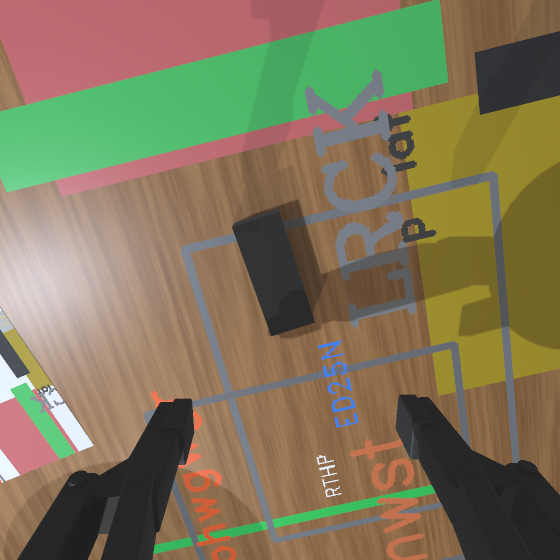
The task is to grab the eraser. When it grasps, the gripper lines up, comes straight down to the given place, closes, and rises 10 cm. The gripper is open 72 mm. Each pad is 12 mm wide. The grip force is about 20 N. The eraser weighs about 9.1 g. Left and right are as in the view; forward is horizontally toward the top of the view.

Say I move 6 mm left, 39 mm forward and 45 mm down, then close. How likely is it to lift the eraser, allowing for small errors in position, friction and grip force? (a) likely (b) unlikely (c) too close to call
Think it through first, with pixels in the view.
Open fingertips: (191, 275) and (357, 274)
Their height above the table: 6 mm
Way in: clear.
The fingers overlap it by 5 mm from their tips.
Width at the pads: 24 mm
Once gripped, the pads press on it head-on.
Weight: about 9.1 g
Center of mass: (274, 273), 1 mm horizontally from the middle of where it's gripped
The pads can hold that.
Answer: a
